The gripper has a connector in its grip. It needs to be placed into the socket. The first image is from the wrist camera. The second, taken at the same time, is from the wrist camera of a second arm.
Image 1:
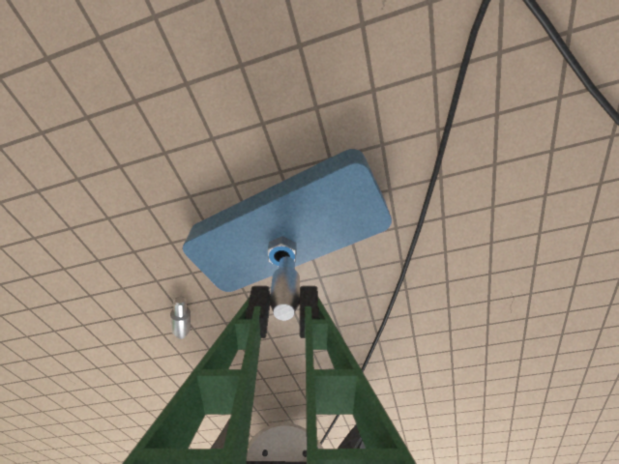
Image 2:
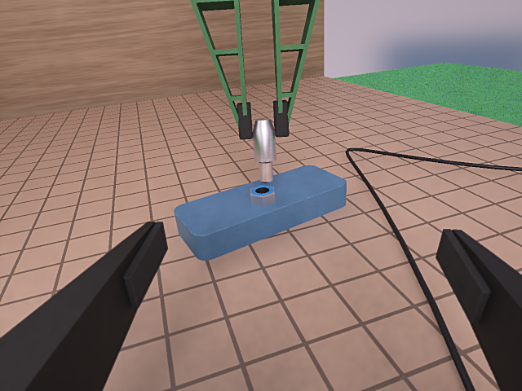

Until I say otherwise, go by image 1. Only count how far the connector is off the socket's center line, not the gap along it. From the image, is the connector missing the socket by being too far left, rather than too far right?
No
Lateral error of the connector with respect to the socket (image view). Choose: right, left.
Right
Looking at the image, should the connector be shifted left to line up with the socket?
Yes
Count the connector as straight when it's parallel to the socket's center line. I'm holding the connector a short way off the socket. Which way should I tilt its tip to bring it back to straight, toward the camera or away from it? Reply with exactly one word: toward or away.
toward
